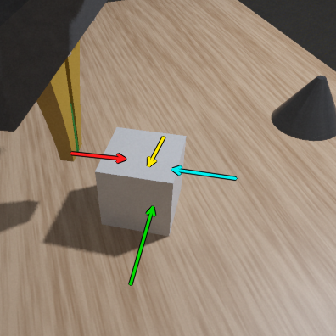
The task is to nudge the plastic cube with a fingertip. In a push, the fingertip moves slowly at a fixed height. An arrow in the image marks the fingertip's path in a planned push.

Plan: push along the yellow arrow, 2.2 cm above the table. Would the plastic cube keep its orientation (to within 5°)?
Yes.
